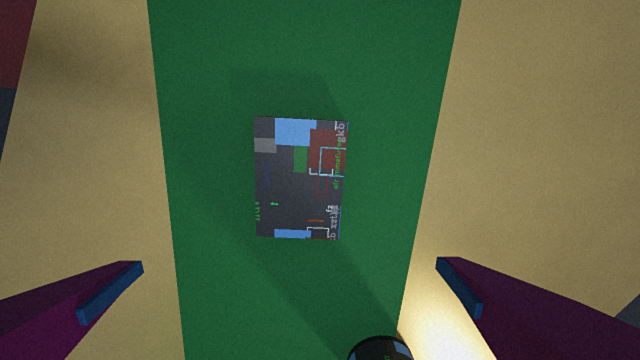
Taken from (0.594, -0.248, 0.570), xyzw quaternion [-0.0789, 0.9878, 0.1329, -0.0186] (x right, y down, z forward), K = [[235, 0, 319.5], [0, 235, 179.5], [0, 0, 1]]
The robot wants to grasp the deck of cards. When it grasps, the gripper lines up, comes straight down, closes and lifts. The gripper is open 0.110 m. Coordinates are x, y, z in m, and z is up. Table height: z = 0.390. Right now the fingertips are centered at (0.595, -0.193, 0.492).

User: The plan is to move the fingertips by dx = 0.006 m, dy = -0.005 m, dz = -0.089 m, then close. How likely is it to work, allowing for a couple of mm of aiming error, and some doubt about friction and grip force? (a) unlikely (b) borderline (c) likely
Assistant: c
